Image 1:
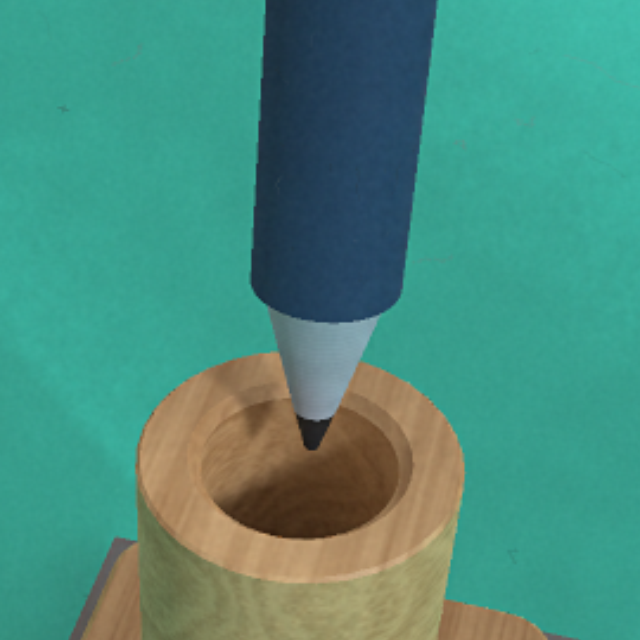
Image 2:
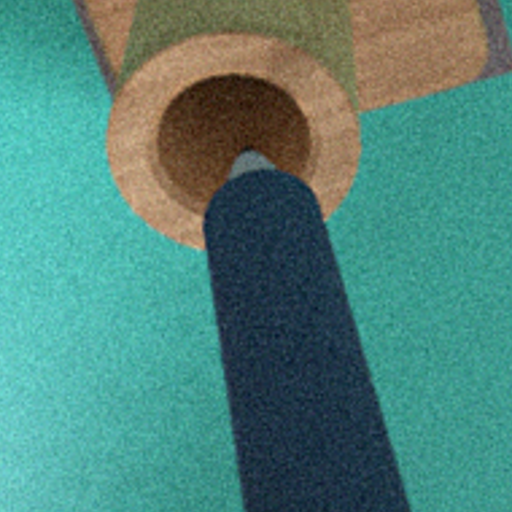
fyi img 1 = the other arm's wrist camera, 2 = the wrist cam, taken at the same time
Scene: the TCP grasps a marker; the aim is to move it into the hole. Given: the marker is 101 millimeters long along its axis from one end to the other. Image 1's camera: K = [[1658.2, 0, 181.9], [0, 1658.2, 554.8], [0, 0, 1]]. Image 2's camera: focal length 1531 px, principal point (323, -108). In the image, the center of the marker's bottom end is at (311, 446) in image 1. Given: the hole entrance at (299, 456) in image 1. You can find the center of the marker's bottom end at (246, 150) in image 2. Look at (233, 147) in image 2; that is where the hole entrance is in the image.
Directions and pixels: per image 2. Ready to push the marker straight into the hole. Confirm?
No. Tilt the marker's tail end 7° left and 4° to the far side, pivoting on its leading end. Then guide it straight in.
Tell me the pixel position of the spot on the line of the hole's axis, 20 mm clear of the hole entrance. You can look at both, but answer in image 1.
(311, 293)
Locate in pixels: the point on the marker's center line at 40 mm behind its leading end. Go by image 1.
(347, 46)
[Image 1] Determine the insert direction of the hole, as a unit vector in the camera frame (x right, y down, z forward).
[0.00, 0.67, 0.74]
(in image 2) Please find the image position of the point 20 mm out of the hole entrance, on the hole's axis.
(226, 238)
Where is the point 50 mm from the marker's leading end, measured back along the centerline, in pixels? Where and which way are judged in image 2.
(300, 393)
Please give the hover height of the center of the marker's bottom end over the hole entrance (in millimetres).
0.2 mm
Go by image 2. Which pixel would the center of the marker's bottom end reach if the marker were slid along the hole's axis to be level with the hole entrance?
(246, 149)
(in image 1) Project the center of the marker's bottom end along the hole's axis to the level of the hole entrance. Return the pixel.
(311, 448)
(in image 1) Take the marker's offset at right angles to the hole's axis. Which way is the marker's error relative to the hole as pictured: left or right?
Right
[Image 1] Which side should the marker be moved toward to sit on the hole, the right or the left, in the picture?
left
